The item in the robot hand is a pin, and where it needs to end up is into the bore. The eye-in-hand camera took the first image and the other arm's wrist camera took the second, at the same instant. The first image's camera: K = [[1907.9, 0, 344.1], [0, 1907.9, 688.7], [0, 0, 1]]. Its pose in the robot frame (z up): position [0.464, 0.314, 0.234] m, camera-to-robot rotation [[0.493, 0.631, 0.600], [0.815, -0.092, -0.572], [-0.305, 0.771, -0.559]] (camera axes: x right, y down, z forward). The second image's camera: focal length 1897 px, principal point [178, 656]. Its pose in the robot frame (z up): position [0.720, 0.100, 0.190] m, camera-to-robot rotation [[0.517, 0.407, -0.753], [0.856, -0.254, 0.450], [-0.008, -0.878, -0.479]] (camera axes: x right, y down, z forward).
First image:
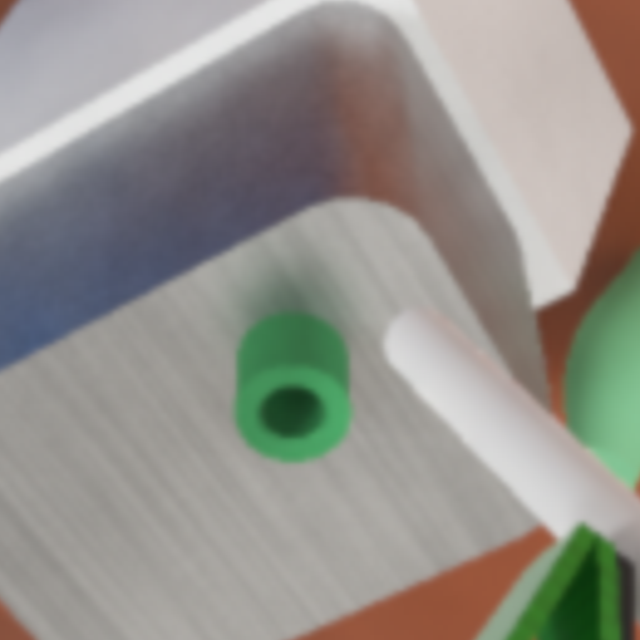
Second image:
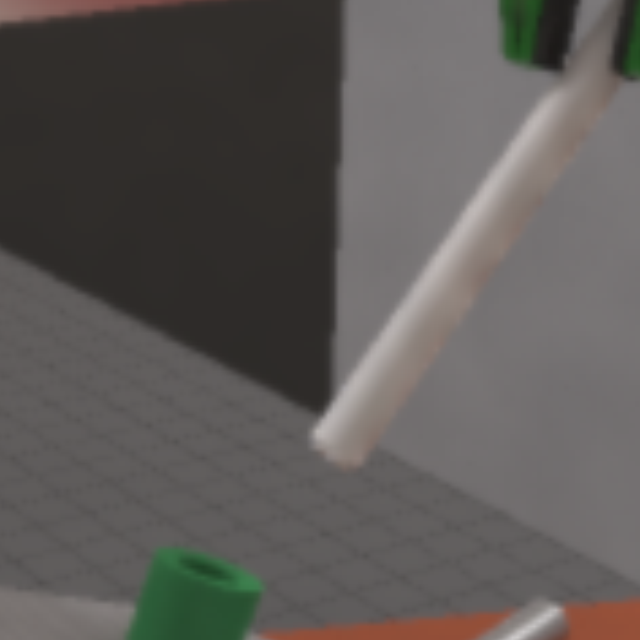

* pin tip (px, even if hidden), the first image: [414, 336]
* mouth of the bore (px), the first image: [293, 415]
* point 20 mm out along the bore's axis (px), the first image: [294, 532]
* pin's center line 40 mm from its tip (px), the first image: [594, 514]
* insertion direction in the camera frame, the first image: [-0.03, -0.68, 0.73]
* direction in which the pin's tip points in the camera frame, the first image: [-0.32, -0.49, 0.81]
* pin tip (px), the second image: [330, 458]
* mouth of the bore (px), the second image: [209, 569]
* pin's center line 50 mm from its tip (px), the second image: [578, 96]
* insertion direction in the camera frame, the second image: [-0.32, 0.91, 0.27]
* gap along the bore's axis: 12.7 mm
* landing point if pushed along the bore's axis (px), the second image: [293, 559]
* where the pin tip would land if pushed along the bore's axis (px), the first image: [408, 267]
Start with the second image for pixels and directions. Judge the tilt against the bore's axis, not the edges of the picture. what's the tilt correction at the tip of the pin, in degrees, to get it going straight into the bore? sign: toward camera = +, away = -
-14°
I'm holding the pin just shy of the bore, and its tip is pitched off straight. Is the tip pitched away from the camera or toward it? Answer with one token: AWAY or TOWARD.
TOWARD
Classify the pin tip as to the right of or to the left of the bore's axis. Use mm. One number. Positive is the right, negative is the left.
8.5
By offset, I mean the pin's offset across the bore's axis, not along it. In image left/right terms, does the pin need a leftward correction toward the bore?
Yes
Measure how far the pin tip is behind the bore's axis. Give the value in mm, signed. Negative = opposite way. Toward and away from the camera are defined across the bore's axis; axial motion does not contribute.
19.3
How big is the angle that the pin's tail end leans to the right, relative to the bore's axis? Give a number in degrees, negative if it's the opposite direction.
15
